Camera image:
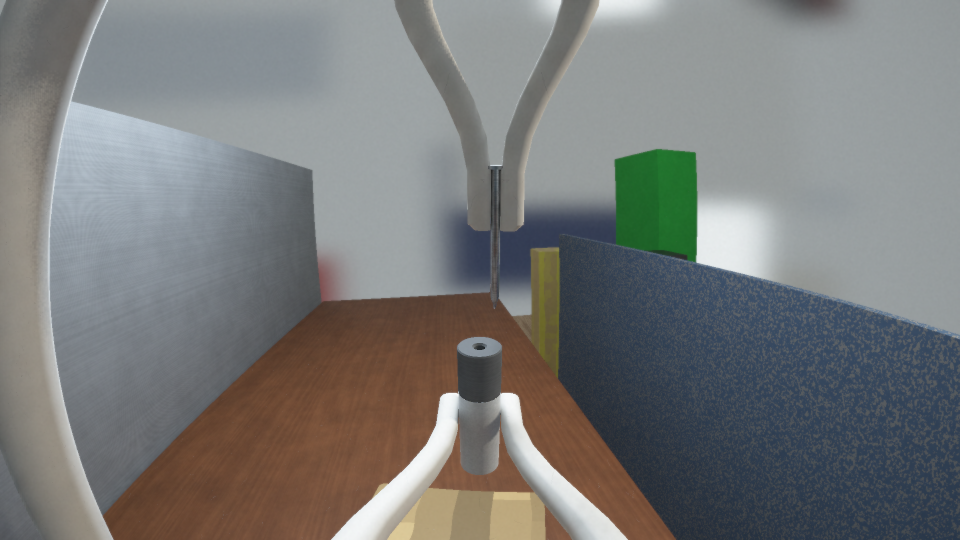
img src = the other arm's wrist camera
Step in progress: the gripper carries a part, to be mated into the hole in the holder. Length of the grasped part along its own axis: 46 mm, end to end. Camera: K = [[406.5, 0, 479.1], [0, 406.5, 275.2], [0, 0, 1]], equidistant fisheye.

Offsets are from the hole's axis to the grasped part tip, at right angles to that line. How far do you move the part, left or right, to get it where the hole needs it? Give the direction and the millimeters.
4.7 mm left

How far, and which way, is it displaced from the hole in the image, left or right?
4.7 mm right

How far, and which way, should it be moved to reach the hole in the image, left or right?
4.7 mm left

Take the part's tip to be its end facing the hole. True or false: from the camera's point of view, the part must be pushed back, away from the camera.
False

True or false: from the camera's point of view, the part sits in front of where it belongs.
False

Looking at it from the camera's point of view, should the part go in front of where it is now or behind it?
front
